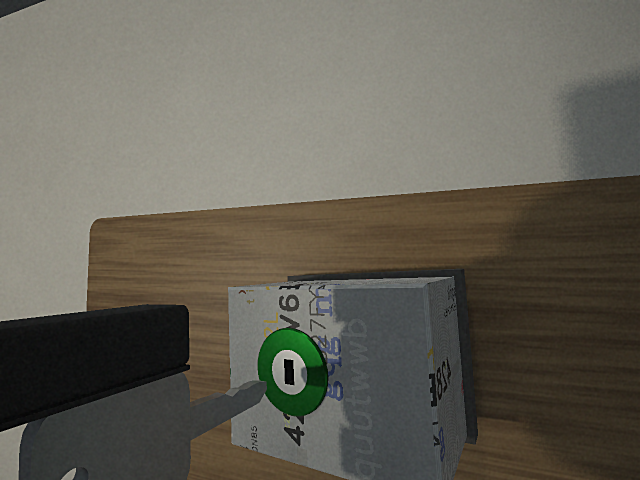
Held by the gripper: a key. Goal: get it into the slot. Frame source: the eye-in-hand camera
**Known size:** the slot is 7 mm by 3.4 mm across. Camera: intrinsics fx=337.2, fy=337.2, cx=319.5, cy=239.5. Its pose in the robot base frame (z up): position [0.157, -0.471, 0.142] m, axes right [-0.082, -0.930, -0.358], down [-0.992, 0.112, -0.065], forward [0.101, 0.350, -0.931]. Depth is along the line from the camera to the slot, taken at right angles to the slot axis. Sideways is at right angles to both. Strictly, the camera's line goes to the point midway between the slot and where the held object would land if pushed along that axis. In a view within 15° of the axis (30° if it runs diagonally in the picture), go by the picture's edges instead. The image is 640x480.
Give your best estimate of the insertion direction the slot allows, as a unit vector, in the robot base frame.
[-0.01, -0.17, -0.99]

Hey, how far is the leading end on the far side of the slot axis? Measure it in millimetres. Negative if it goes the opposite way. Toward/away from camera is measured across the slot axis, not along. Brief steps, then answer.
Leading end at (262,384), slot at (289,371)
Gap along the axis ≈ 11.7 mm
Pushed straight in, it lands at (289,371)
Its miss has a component of 0.0 px towards the camera
Scale that way ≈ 2.76 px/mm
Offset = 0.0 / 2.76 = 0.0 mm
=> 0.0

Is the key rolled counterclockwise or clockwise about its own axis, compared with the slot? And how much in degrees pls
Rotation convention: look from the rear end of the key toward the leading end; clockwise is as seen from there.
0 deg

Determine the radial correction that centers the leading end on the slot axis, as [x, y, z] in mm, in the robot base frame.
[0.0, 0.0, 0.0]

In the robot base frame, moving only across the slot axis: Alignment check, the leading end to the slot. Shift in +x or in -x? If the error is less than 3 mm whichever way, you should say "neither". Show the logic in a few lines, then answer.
Move down in the image ≈ 0.0 mm, along [-0.92, -0.39, 0.07]
Move away from the camera ≈ 0.0 mm, along [-0.40, 0.90, -0.15]
x: 0.0 × -0.92 + 0.0 × -0.4 = 0.0 mm
=> neither

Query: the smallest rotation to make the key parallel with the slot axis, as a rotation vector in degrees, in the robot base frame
[0, 0, 0]
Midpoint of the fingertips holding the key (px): (165,436)
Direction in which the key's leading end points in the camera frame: [0.51, 0.05, 0.86]
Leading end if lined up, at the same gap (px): (262,384)
